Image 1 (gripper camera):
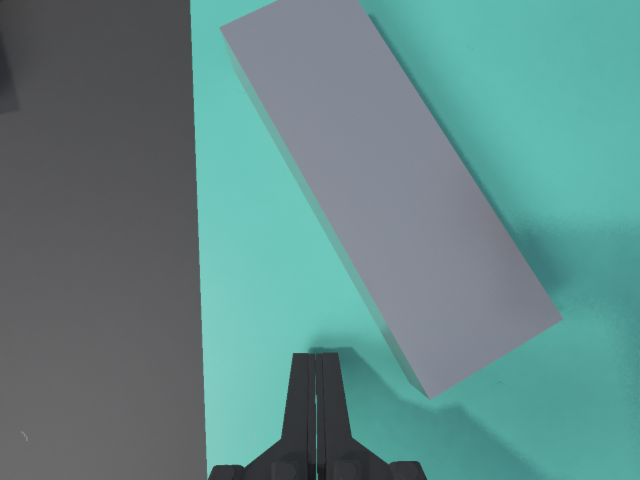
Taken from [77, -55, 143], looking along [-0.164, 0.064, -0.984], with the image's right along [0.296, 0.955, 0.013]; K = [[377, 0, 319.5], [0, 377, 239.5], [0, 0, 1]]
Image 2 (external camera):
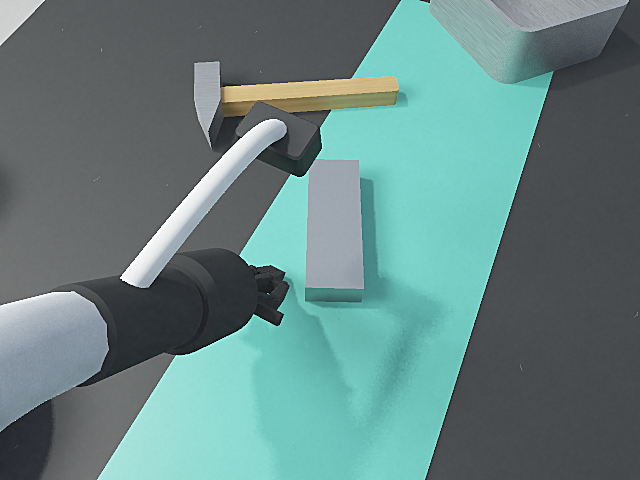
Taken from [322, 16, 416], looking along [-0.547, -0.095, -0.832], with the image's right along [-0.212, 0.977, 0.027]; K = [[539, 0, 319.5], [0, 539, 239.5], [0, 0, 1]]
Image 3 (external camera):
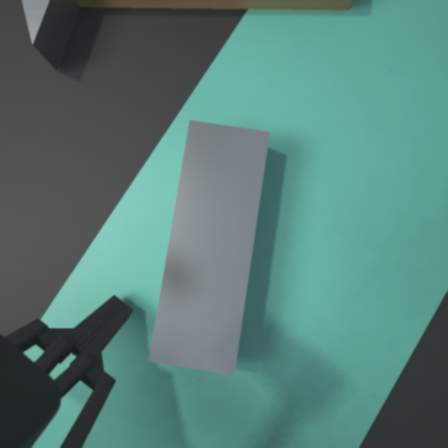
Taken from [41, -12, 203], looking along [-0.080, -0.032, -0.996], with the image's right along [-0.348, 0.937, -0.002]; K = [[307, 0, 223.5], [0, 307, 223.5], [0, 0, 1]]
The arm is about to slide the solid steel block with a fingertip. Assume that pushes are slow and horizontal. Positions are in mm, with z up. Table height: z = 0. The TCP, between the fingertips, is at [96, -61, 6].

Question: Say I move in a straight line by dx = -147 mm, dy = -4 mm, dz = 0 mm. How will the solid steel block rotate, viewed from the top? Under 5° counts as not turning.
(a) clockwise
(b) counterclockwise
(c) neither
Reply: c

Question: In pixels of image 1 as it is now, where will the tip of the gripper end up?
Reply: [201, 10]
